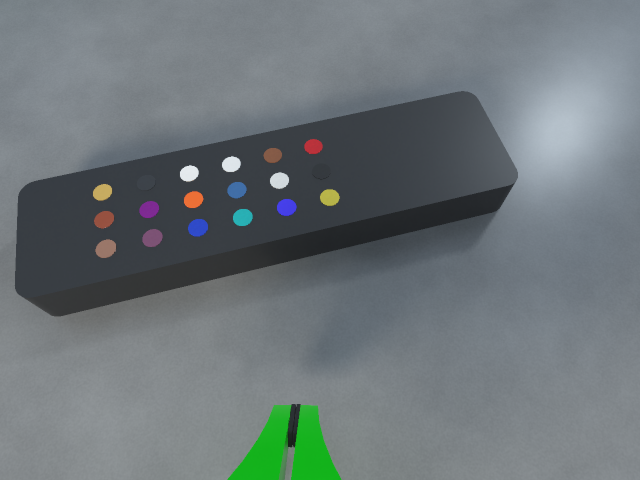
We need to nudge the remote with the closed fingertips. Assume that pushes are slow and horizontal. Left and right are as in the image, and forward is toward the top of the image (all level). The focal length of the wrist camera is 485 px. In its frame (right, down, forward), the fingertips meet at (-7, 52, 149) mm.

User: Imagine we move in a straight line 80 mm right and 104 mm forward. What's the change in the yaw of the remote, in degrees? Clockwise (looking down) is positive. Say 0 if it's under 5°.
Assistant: -12

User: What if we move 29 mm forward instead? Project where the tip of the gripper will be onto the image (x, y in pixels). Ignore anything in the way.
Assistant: (298, 319)

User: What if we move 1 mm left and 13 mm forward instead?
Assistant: (293, 369)
